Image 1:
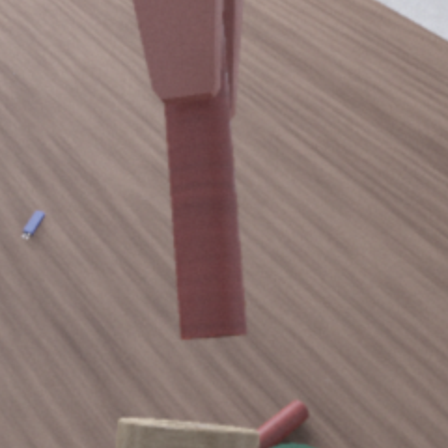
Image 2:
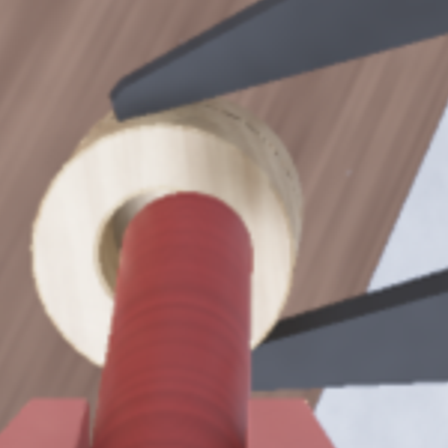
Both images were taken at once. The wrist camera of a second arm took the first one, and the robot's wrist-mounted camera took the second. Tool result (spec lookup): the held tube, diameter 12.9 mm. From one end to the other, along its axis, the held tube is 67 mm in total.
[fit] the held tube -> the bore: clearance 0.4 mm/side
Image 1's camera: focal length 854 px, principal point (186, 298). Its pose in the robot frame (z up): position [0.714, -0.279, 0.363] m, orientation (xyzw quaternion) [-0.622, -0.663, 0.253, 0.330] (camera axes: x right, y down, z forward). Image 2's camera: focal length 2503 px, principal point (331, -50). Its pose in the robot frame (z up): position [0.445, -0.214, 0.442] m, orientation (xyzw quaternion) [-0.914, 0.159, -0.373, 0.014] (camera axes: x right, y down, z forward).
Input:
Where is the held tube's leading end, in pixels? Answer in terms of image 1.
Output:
(213, 336)

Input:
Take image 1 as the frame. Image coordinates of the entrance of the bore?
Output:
(189, 424)

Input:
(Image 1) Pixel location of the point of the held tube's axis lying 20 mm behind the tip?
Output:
(206, 233)

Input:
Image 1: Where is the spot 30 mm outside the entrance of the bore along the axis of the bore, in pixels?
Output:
(202, 273)

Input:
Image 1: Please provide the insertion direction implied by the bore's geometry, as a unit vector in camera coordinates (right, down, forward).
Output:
[-0.09, 0.99, -0.11]

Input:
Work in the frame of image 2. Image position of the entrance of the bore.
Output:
(162, 254)

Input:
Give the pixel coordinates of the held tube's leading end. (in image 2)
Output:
(187, 252)

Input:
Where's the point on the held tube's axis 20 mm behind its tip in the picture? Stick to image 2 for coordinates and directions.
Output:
(180, 335)

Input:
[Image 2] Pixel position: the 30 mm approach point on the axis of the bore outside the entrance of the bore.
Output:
(130, 328)

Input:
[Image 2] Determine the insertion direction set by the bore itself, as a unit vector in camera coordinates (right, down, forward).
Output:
[0.03, -0.11, 0.99]

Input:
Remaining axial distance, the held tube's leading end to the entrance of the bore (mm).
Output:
17 mm

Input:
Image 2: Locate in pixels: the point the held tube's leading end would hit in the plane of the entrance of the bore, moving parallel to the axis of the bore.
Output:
(202, 215)

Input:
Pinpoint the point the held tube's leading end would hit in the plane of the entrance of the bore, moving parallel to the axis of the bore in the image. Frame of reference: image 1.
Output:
(206, 427)

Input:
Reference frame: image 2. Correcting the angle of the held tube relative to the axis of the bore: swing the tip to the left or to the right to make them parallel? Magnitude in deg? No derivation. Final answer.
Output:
right, 3 degrees

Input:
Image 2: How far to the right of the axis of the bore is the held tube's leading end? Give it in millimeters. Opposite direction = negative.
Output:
+4

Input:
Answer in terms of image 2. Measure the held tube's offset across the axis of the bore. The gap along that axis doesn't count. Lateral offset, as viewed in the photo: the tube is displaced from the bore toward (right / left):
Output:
Right

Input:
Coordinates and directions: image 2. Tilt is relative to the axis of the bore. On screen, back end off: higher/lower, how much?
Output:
Lower, 9°

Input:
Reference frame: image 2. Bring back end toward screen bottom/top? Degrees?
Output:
Toward screen top, 9°

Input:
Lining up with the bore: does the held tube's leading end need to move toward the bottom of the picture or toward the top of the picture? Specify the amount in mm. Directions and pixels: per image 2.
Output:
down, 4 mm

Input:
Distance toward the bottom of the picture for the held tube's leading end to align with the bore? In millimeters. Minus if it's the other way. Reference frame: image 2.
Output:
+4

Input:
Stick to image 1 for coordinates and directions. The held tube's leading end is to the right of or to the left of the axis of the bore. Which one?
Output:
right

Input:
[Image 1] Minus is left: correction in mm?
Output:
-3 mm

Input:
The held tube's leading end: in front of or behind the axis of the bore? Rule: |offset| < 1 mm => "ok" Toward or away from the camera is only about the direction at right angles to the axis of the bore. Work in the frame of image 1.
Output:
in front
